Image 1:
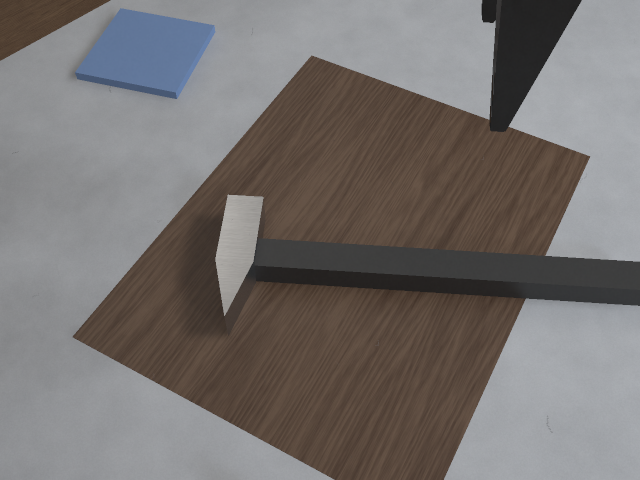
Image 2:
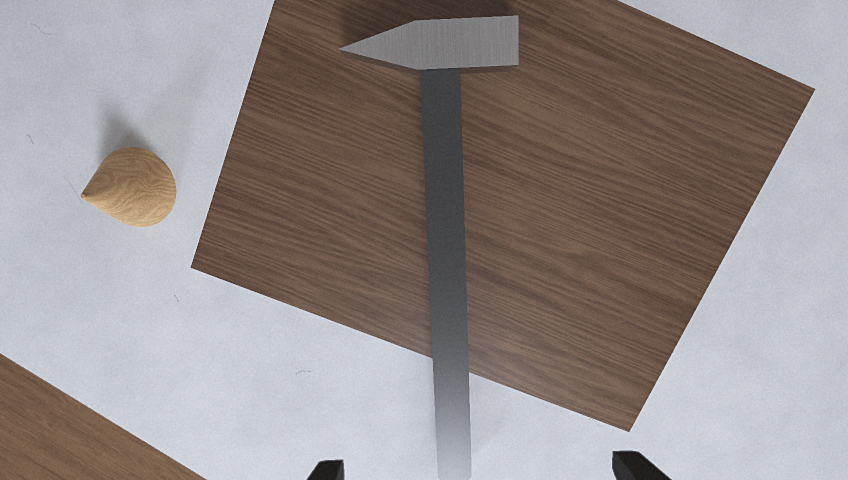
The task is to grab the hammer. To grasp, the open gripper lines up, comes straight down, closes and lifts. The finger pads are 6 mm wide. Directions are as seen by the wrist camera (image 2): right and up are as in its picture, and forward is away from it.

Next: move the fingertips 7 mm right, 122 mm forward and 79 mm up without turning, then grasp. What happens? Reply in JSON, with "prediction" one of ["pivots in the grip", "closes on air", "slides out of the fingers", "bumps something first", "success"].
{"prediction": "closes on air"}

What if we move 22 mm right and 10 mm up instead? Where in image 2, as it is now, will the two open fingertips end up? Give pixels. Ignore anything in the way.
[435, 427] and [704, 418]

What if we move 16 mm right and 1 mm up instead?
[410, 463] and [680, 455]

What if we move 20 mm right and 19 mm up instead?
[428, 388] and [696, 379]

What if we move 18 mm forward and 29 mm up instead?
[354, 331] and [586, 324]

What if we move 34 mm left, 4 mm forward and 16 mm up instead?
[209, 396] and [467, 388]

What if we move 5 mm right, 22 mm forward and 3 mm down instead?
[376, 440] and [600, 433]

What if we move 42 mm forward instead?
[365, 406] and [561, 400]
